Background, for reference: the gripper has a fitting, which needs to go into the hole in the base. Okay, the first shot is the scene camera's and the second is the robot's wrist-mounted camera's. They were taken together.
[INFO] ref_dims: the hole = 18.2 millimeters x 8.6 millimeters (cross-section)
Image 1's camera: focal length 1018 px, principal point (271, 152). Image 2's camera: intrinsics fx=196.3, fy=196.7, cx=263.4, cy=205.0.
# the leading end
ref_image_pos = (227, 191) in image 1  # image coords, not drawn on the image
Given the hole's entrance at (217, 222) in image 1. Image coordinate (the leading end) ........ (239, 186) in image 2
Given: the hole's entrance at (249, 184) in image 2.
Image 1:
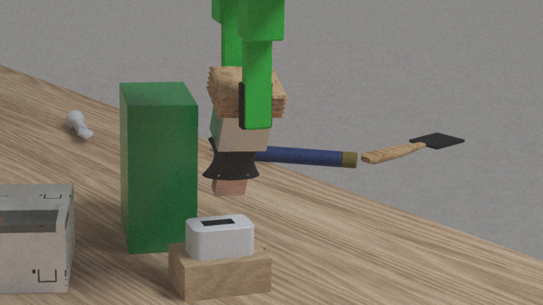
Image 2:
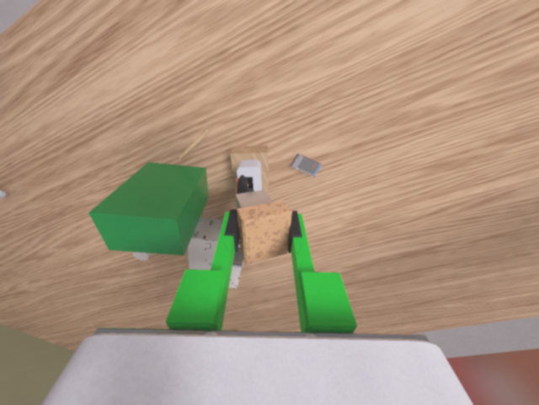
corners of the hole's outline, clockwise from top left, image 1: (200, 221), (231, 218), (235, 223), (204, 226)
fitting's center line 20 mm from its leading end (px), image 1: (233, 163)
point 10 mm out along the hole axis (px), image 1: (218, 205)
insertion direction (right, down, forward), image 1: [-0.03, 0.96, 0.28]
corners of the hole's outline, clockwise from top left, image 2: (243, 176), (252, 176), (253, 192), (245, 192)
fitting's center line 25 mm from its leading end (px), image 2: (247, 200)
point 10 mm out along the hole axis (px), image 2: (248, 190)
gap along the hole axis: 15.2 mm
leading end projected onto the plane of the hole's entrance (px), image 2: (241, 178)
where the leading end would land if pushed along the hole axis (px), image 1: (227, 217)
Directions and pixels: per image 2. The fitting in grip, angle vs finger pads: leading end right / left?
left
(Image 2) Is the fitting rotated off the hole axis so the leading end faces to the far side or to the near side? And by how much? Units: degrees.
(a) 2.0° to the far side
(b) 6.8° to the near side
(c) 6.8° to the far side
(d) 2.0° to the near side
c
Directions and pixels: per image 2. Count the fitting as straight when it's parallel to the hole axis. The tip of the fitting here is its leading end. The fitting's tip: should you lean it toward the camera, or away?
toward
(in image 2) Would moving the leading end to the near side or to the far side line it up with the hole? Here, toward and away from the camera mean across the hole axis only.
far side
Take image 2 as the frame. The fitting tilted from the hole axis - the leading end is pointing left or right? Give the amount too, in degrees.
19.2° left
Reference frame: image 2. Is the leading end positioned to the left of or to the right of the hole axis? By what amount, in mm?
8.3 mm left
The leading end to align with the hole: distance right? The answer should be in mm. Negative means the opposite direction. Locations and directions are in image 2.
8.3
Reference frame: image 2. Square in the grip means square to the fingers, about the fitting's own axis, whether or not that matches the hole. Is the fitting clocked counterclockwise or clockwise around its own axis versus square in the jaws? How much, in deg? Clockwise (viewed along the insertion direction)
0.5° counterclockwise
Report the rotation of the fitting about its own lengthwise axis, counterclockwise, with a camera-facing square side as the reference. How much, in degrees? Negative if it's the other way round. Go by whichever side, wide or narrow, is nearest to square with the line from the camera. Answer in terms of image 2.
-21.2
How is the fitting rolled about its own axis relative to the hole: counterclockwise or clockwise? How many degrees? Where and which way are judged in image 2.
2.6° clockwise
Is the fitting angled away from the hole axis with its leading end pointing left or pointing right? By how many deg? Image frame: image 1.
7.5° left
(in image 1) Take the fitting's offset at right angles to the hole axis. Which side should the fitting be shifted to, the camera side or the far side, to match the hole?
The camera side, 8.7 mm.
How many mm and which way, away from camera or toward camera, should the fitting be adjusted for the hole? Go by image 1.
8.7 mm toward the camera.
